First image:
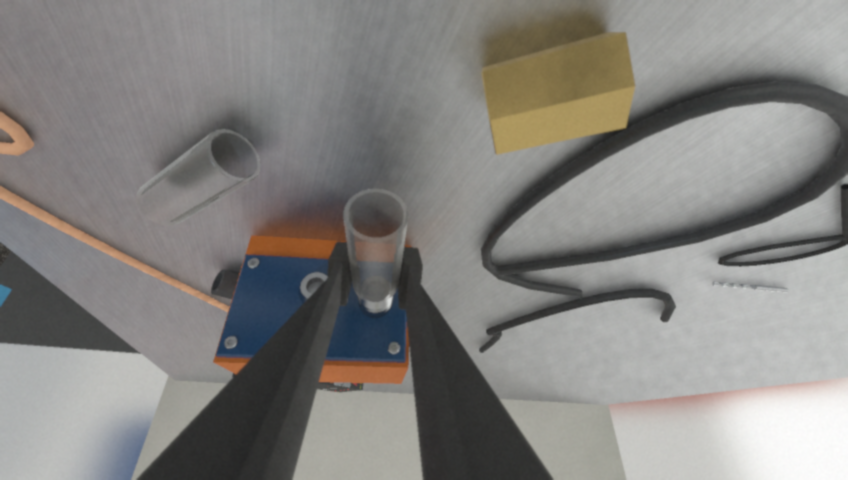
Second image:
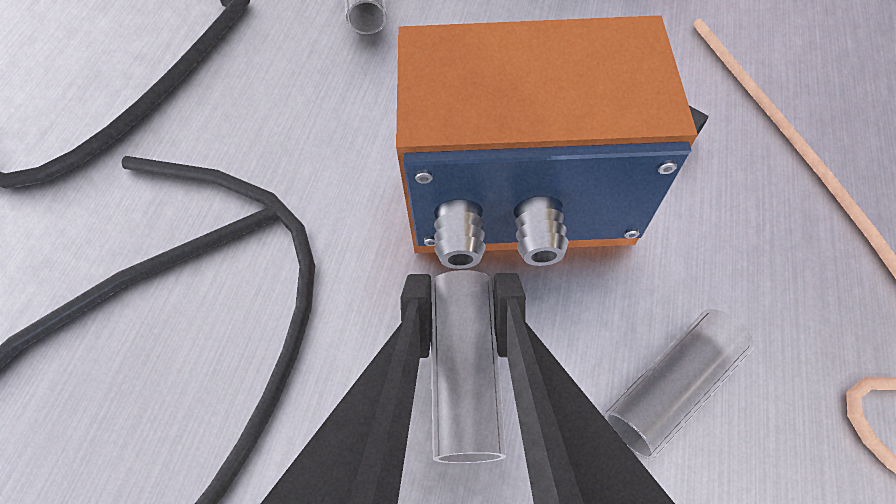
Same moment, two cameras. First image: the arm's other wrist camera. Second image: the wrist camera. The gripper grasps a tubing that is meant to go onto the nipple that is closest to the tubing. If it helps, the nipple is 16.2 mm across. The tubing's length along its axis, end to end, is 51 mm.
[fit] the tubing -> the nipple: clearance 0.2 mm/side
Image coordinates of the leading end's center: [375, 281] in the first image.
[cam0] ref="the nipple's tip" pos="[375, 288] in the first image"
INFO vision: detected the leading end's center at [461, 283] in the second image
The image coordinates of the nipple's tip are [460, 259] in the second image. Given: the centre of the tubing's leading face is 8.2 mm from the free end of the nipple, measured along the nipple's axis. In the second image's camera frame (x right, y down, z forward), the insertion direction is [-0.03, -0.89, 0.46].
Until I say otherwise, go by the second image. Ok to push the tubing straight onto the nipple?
Yes. It's lined up and straight, so push it straight on.
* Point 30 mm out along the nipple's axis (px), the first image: [376, 257]
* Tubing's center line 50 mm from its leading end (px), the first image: [376, 215]
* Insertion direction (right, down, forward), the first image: [-0.12, 0.51, 0.85]
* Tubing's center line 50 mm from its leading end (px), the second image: [469, 454]
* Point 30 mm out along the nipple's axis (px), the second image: [464, 352]
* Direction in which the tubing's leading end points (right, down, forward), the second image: [-0.03, -0.89, 0.46]
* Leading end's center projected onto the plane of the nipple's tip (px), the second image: [460, 259]
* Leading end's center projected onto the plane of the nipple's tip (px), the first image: [375, 288]
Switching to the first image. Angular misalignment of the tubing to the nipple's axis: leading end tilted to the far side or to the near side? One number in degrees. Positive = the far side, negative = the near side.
0
